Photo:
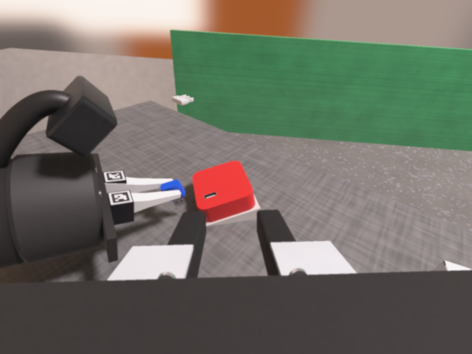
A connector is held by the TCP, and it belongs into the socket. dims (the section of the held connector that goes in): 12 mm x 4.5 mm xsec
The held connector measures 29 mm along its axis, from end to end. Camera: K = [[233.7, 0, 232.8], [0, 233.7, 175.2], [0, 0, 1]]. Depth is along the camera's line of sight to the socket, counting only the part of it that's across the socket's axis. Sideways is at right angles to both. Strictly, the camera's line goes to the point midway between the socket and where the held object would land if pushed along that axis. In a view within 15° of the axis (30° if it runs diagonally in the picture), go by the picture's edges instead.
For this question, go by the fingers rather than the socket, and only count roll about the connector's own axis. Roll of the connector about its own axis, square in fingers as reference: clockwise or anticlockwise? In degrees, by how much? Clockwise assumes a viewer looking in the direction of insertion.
Can't tell exactly from this view: probably between 33° clockwise and 2° clockwise. I'd look again from closer, or from another side.
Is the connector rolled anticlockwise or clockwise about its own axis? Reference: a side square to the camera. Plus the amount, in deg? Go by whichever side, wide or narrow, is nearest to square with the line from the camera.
Hard to tell from this view: somewhere between 29° clockwise and 1° anticlockwise. I'd look again from closer, or from another side.
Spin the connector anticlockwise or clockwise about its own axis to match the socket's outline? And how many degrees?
Unclear from this view: somewhere between 1° anticlockwise and 31° anticlockwise. A closer look or another angle would help.
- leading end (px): (181, 203)
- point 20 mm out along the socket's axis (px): (205, 181)
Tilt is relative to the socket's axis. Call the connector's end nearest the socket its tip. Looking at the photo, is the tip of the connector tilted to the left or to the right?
To the right.
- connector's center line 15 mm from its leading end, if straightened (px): (176, 192)
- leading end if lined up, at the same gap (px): (209, 193)
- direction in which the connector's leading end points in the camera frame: [0.22, 0.68, 0.69]
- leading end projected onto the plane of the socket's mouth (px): (181, 204)
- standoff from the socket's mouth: 2.1 mm
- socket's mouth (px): (210, 195)
